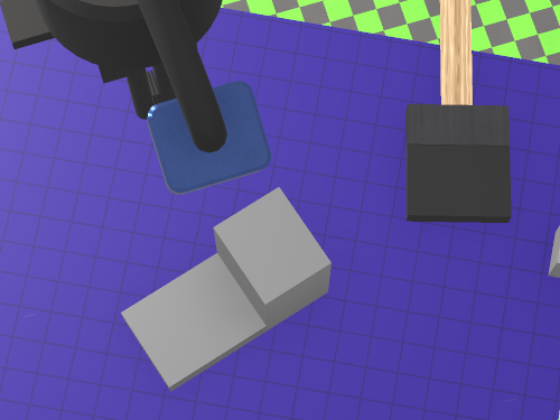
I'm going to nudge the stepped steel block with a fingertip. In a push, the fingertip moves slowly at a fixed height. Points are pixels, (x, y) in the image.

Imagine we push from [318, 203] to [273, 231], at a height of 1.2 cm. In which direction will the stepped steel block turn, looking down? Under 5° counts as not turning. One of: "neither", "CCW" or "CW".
CCW
